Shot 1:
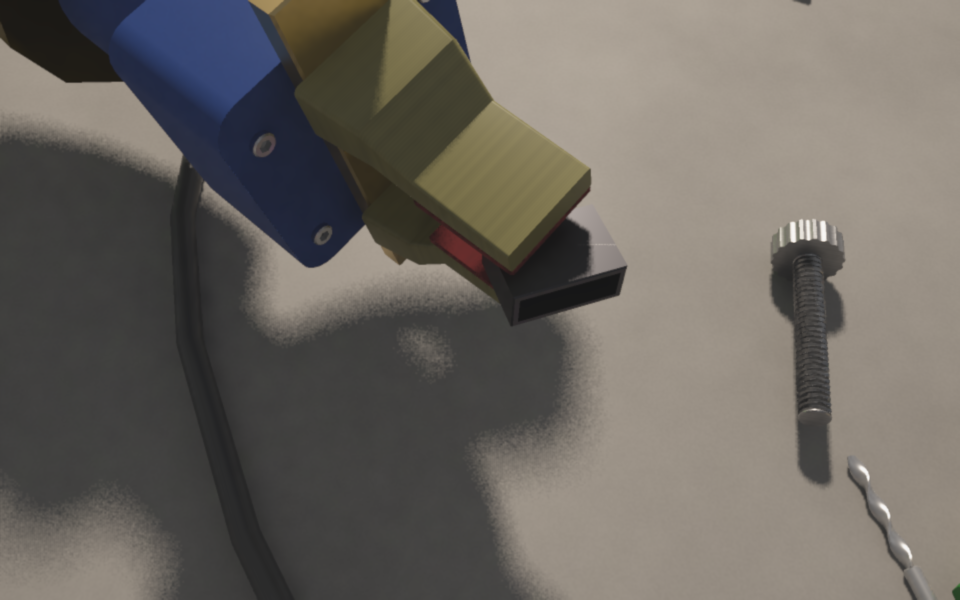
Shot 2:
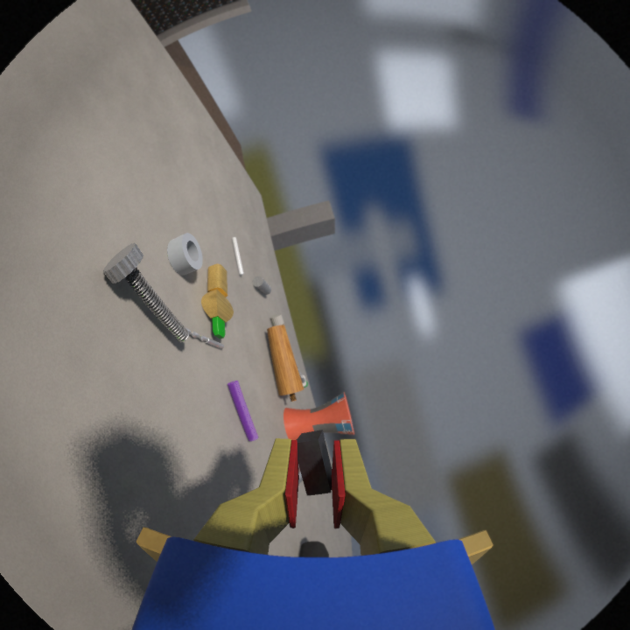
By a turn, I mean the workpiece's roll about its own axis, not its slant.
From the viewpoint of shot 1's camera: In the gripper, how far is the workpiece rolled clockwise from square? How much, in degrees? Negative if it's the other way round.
13
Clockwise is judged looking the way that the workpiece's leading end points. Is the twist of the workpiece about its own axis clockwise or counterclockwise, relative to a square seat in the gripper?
Counterclockwise
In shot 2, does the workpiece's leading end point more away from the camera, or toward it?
Away
